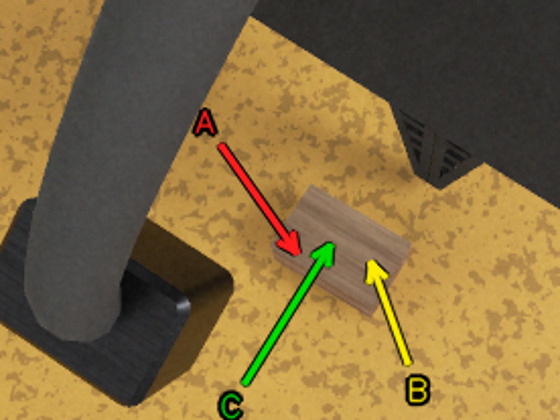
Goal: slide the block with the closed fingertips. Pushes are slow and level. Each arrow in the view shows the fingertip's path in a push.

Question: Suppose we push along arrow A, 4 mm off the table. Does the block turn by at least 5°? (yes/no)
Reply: yes
